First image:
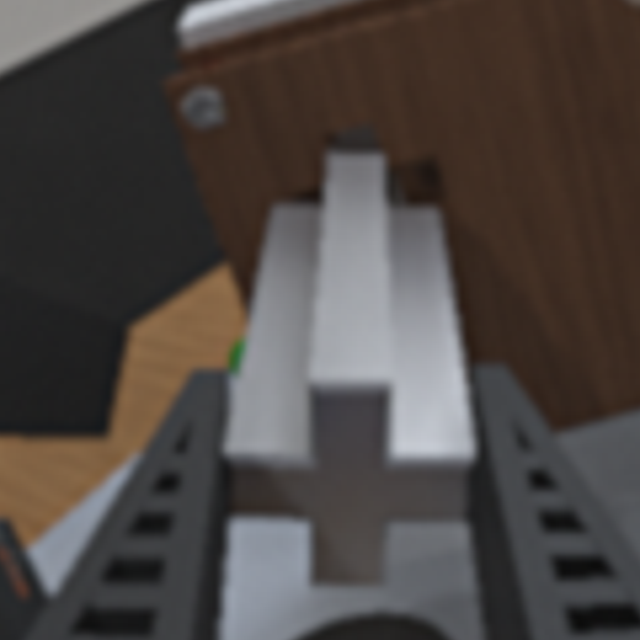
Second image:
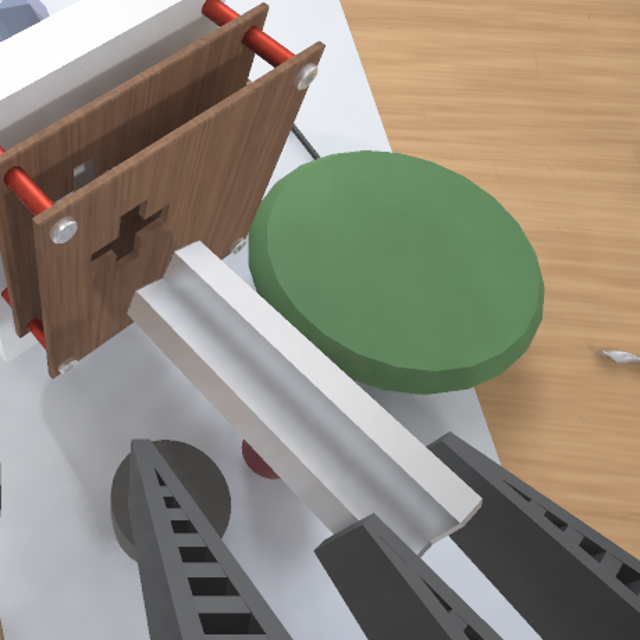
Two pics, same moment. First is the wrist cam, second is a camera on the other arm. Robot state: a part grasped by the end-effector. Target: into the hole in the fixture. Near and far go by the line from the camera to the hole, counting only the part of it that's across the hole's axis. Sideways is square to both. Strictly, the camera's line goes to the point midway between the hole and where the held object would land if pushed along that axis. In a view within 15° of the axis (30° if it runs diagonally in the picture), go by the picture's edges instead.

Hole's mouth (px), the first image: (369, 197)
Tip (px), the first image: (355, 229)
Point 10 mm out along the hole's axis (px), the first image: (370, 222)
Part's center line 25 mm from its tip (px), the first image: (353, 296)
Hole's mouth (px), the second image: (130, 237)
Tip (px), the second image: (167, 281)
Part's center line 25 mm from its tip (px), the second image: (243, 356)
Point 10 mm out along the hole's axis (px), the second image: (156, 264)
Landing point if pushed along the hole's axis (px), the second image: (124, 237)
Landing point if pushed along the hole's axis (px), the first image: (353, 189)
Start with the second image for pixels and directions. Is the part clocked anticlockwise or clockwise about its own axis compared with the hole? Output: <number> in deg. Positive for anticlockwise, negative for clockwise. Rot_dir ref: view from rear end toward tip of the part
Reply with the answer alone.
-17
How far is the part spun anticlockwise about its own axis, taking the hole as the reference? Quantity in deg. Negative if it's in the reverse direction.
-17
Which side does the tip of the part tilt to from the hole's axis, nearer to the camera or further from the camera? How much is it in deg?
3 degrees further
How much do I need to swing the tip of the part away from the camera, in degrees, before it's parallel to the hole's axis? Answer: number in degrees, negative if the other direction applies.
-3
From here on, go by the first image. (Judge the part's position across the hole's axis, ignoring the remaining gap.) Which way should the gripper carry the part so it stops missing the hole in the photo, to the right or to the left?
It should carry it to the right.
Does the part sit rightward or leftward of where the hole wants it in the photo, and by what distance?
Leftward, 2.4 mm
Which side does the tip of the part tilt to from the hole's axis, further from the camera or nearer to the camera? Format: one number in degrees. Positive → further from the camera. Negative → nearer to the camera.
+3
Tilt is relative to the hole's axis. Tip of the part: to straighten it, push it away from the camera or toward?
Toward
